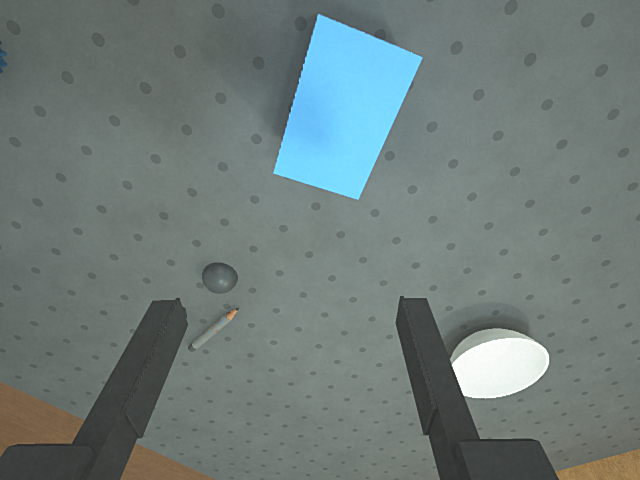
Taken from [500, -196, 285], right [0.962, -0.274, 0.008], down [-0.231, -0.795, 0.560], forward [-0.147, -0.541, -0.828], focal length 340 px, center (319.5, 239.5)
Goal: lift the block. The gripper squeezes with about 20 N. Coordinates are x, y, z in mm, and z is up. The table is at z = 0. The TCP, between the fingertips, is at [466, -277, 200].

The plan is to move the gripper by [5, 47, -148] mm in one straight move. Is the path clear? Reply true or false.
false

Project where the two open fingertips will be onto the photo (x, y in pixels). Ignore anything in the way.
[230, 87] and [349, 86]

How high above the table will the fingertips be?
52 mm

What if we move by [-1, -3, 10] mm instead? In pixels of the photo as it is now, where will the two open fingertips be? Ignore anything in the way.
[174, 340] and [400, 337]

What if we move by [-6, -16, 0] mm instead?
[192, 343] and [389, 341]

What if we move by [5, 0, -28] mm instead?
[216, 259] and [395, 257]

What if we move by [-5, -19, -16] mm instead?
[208, 315] and [385, 313]

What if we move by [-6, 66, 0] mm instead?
[30, 134] and [331, 132]

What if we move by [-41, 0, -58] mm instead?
[149, 243] and [296, 242]

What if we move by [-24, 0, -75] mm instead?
[189, 219] and [326, 218]

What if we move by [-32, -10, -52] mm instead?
[170, 263] and [317, 262]
